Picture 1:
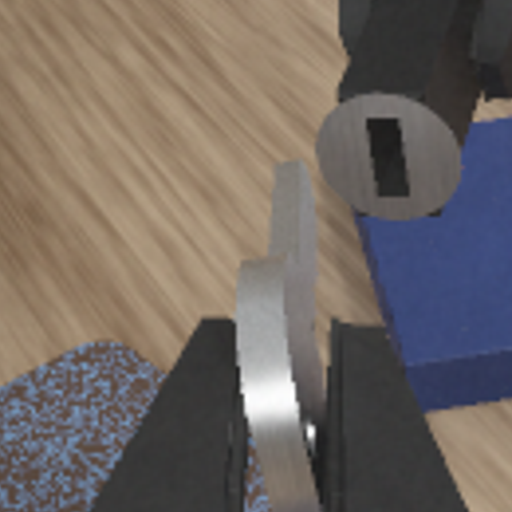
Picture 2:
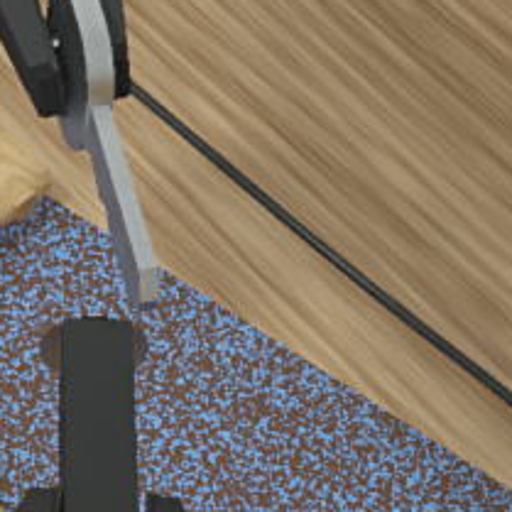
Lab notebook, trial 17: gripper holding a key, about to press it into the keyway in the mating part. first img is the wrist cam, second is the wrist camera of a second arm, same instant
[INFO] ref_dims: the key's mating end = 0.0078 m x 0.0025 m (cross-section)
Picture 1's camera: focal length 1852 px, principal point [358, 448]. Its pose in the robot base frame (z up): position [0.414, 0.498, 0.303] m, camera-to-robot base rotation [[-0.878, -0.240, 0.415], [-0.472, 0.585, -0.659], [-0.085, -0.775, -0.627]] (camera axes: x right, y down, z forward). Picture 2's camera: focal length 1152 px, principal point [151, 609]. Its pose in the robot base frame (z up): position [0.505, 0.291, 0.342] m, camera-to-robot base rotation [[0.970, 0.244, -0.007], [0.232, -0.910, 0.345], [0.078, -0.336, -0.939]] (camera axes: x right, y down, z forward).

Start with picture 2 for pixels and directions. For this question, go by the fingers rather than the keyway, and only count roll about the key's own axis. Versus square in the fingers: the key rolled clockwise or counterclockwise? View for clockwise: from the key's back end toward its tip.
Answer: counterclockwise

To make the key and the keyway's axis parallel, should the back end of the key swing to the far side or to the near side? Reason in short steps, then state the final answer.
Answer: Tip at [148, 305]
30 mm back along its center line: [89, 105]
If it were straight, that would be at [140, 125]
The difference has a component of 28.7 px to the near side
At about 5.77 px/mm, that's 28.7 / 5.77 = 5.0 mm
Its back end leans asin(5.0 / 30) = 10° that way, so its tip points to the far side
So: far side

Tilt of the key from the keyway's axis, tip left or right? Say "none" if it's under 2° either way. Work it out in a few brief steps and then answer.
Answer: Tip at [148, 305]
30 mm back along its center line: [89, 105]
If it were straight, that would be at [140, 125]
The difference has a component of 50.9 px left
At about 7.41 px/mm, that's 50.9 / 7.41 = 6.9 mm
Its back end leans asin(6.9 / 30) = 13° that way, so its tip points right
So: right

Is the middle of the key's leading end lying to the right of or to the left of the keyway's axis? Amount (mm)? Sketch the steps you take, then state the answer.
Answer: Tip at [148, 305], keyway at [94, 349]
Gap along the axis ≈ 6.3 mm
Pushed straight in, it lands at [150, 347]
Its miss has a component of 56.1 px right
Scale that way ≈ 7.99 px/mm
Offset = 56.1 / 7.99 = 7.0 mm
So: 7.0 mm right

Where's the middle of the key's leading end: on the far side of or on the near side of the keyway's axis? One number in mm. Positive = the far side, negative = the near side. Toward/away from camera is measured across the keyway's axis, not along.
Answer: -0.2

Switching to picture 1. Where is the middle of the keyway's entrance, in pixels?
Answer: [388, 158]

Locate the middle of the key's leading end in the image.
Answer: [298, 186]

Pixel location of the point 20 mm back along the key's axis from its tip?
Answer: [293, 291]

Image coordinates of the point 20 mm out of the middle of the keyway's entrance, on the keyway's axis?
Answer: [339, 289]

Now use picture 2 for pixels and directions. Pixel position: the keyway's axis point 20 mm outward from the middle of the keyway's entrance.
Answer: [91, 222]

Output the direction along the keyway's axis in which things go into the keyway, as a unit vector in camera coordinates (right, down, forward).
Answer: [0.04, 0.92, -0.38]

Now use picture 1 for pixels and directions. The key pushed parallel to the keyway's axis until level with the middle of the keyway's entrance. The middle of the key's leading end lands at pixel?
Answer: [314, 148]
